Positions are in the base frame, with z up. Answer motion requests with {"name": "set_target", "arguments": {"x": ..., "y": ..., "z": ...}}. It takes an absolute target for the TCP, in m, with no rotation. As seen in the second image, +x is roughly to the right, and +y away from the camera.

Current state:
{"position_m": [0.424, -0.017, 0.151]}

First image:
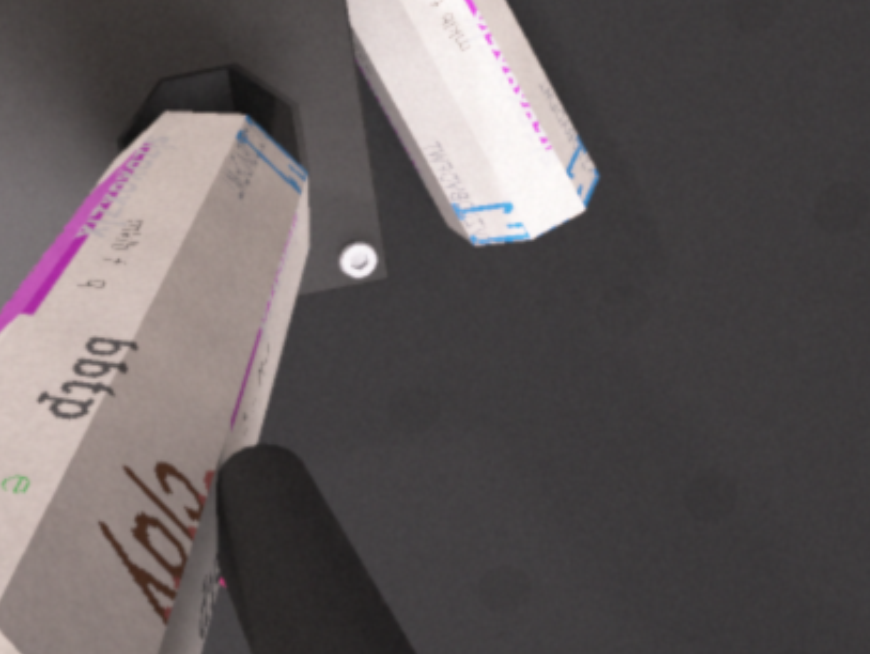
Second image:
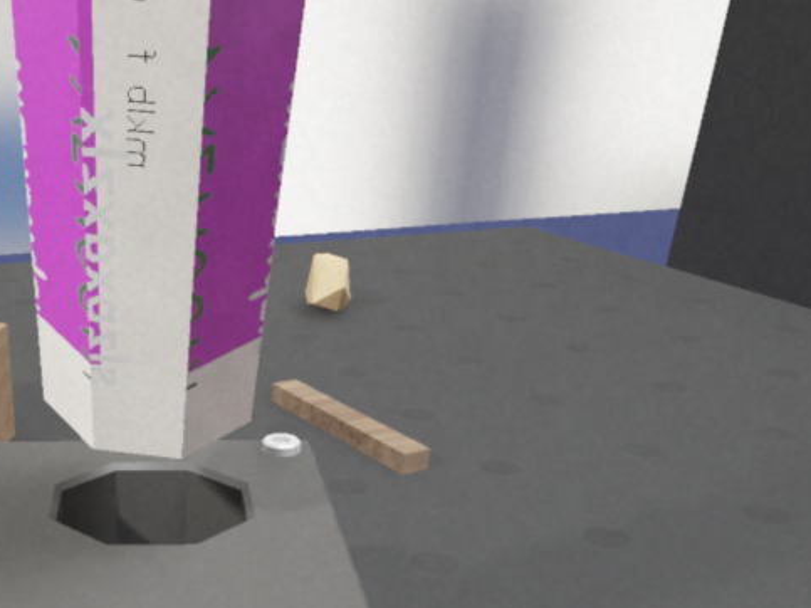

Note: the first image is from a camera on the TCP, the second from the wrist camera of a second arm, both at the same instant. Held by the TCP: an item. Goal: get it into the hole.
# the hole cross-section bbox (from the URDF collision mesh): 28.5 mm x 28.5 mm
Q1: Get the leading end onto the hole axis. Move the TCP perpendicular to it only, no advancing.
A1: {"name": "set_target", "arguments": {"x": 0.424, "y": -0.012, "z": 0.151}}
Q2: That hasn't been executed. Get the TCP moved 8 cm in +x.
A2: {"name": "set_target", "arguments": {"x": 0.504, "y": -0.017, "z": 0.151}}
